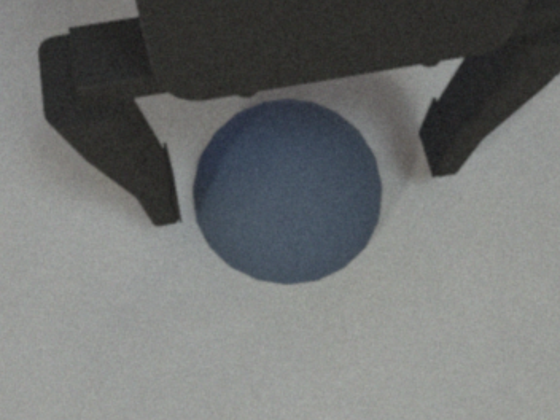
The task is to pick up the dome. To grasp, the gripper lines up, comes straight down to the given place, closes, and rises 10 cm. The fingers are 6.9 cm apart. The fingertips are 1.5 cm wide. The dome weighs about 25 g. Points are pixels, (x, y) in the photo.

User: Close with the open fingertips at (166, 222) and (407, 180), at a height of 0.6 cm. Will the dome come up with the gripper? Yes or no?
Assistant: Yes
